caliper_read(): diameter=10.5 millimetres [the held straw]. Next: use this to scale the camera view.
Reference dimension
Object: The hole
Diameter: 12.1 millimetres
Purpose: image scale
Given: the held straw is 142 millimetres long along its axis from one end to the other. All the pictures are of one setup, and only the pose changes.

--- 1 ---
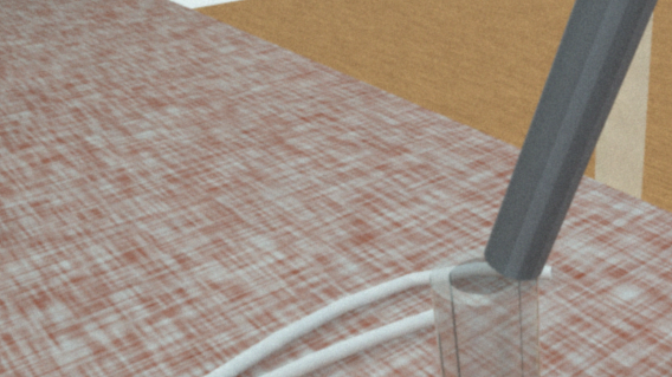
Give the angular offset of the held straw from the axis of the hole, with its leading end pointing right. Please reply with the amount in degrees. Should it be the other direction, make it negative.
-20
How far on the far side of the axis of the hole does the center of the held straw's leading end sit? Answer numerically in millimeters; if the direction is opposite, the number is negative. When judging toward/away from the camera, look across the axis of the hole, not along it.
0.6
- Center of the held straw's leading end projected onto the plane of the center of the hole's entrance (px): [513, 271]

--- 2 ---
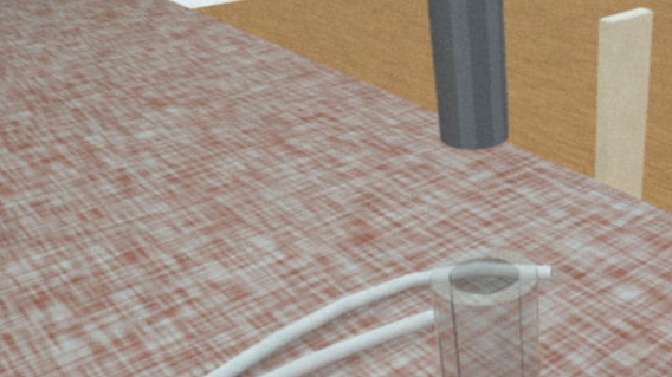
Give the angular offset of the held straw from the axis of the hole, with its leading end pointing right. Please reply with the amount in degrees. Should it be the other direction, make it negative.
0
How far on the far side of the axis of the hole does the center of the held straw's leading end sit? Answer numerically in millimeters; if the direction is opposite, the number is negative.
0.0
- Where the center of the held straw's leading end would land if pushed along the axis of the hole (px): [484, 275]

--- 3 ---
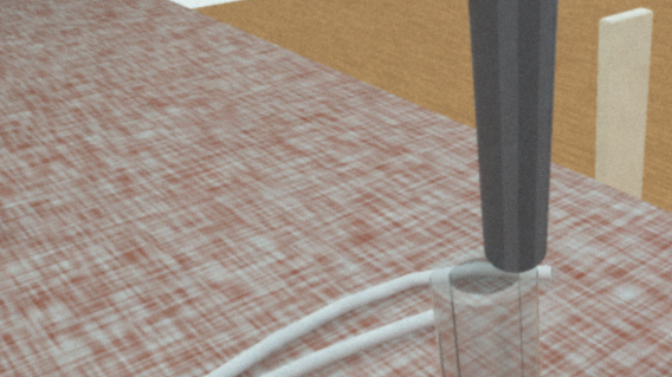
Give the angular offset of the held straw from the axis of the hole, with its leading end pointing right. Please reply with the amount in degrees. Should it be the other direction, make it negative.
-1
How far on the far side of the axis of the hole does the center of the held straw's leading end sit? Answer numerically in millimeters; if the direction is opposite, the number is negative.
-1.5
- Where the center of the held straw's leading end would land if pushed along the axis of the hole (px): [516, 278]
